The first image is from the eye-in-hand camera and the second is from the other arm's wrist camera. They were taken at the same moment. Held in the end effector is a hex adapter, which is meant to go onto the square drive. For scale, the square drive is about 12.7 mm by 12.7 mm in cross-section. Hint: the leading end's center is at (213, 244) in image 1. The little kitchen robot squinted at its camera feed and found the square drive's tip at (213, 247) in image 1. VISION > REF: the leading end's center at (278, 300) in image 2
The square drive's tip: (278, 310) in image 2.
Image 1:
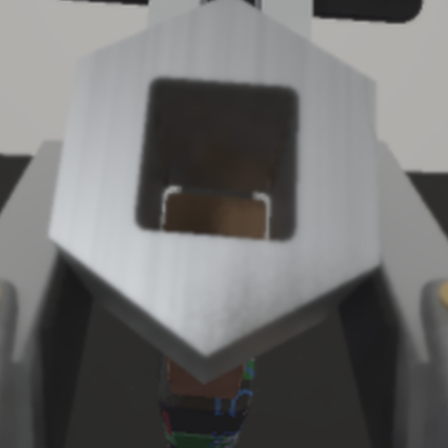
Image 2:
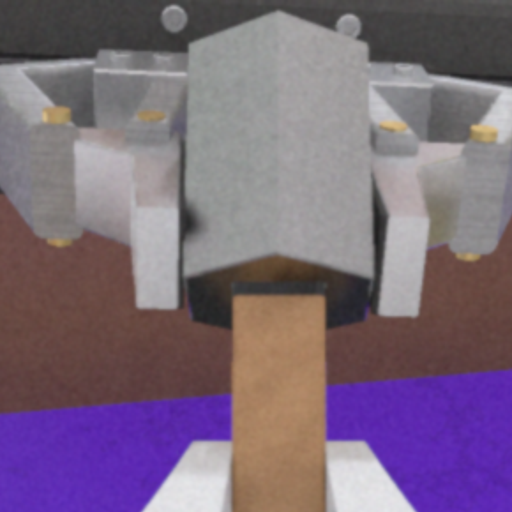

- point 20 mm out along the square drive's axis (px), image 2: (278, 180)
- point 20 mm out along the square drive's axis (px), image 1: (216, 191)
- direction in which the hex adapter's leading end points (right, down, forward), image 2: [0.00, 0.95, -0.30]
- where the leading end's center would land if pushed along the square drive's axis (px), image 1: (213, 247)

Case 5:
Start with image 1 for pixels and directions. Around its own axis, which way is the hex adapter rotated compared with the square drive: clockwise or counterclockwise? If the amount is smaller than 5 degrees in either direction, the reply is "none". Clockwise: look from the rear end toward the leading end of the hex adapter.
none

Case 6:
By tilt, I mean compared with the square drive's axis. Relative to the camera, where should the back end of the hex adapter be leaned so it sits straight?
Away from the camera

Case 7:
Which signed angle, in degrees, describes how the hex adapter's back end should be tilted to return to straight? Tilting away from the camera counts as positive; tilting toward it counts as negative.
+5°
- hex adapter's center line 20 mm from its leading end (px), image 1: (216, 205)
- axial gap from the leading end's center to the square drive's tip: 1.5 mm
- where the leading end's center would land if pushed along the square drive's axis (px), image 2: (278, 310)

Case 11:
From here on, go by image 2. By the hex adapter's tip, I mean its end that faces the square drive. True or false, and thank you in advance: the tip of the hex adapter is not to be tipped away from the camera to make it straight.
False

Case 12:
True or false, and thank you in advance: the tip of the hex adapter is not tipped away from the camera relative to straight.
True
